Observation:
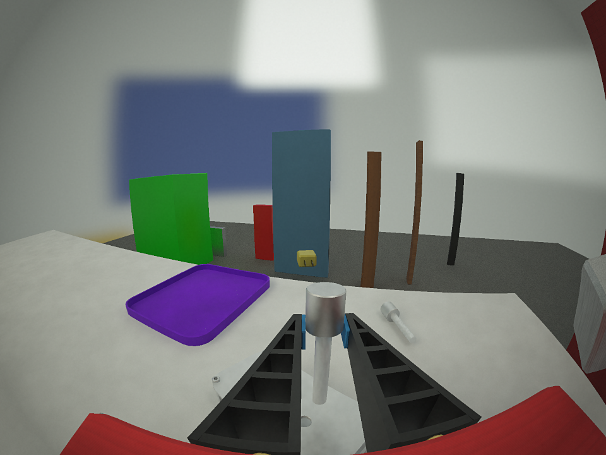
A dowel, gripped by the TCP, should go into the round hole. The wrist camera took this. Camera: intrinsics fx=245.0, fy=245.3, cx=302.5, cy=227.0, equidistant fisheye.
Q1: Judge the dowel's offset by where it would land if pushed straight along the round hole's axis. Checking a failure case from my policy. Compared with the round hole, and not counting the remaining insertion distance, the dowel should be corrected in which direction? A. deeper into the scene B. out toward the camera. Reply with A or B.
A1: B
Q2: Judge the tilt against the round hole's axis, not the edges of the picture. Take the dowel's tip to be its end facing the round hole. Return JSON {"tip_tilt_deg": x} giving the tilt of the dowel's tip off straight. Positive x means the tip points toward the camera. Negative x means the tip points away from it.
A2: {"tip_tilt_deg": 5}
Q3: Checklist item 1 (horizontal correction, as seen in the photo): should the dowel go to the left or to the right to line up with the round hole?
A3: Left
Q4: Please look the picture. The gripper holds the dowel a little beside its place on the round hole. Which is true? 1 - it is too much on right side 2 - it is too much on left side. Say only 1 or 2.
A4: 1
